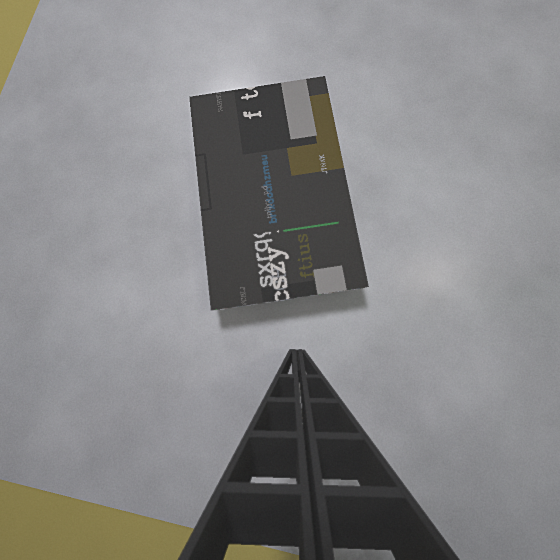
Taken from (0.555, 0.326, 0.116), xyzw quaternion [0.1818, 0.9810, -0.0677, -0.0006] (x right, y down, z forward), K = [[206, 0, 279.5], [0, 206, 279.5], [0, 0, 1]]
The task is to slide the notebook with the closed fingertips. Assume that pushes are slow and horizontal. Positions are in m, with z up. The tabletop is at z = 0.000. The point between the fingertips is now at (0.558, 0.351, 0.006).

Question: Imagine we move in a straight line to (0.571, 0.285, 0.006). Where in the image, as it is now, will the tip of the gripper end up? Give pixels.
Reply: (231, 247)

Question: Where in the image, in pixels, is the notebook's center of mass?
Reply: (272, 190)

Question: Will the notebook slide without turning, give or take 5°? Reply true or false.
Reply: false

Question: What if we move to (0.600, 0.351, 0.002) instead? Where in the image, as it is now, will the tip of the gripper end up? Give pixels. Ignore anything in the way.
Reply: (222, 381)
